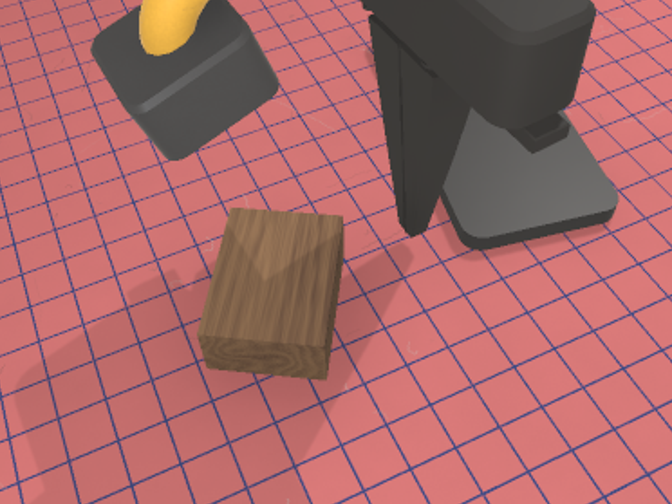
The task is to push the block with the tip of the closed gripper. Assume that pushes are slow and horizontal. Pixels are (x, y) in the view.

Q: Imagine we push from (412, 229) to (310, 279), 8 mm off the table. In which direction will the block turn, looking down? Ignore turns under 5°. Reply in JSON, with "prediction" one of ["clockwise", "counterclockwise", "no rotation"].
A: {"prediction": "counterclockwise"}
